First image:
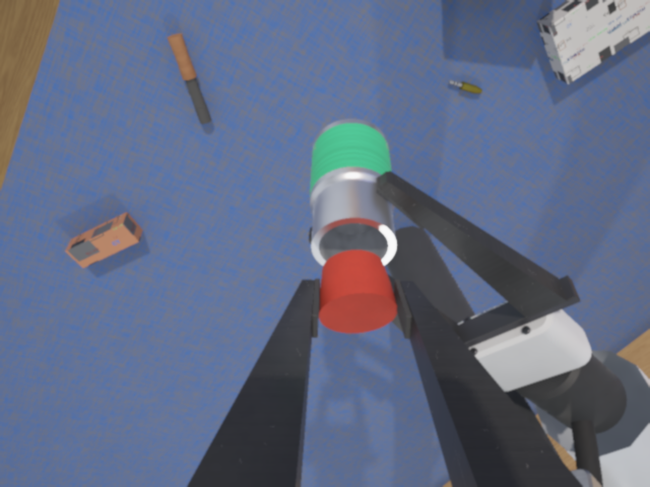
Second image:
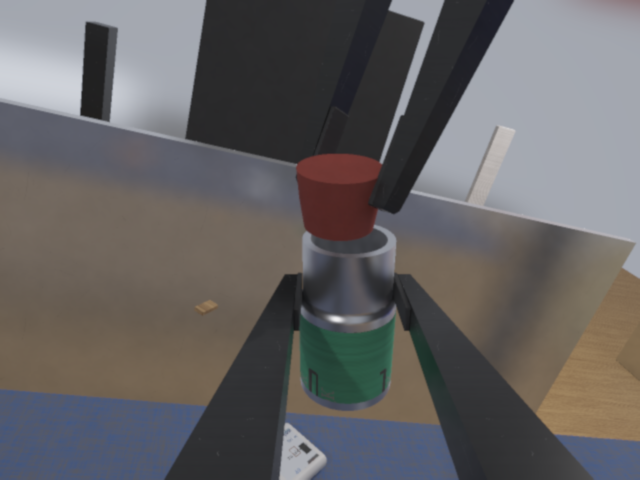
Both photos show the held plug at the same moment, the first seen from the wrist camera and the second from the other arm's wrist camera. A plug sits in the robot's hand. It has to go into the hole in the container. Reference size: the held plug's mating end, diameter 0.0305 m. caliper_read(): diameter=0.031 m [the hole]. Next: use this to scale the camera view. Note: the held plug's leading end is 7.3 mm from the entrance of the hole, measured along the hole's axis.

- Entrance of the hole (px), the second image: (349, 237)

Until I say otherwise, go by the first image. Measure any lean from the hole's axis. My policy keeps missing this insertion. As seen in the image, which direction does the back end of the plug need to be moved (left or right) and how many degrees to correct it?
Left, 4 degrees

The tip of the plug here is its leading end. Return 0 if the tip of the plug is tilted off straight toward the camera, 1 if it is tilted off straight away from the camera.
0

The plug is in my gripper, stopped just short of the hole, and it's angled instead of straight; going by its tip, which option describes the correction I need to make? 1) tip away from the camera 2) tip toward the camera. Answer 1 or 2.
1
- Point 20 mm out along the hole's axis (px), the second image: (350, 189)
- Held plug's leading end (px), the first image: (352, 268)
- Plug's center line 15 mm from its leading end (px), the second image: (339, 188)
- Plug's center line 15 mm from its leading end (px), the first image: (356, 297)
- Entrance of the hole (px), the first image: (353, 247)
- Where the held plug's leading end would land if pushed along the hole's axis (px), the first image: (352, 256)

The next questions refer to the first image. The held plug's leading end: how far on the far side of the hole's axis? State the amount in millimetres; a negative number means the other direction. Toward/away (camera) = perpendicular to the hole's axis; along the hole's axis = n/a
6

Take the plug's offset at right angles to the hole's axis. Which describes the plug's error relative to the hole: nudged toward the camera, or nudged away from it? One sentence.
It's nudged away from the camera.
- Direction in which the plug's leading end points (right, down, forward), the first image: [-0.06, -0.77, 0.63]
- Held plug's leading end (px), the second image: (338, 224)
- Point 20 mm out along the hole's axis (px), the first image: (354, 283)
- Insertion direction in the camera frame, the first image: [0.02, -0.74, 0.67]
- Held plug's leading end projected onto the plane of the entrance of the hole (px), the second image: (338, 241)

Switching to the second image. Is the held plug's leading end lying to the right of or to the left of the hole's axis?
Left

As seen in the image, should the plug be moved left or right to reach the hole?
Right
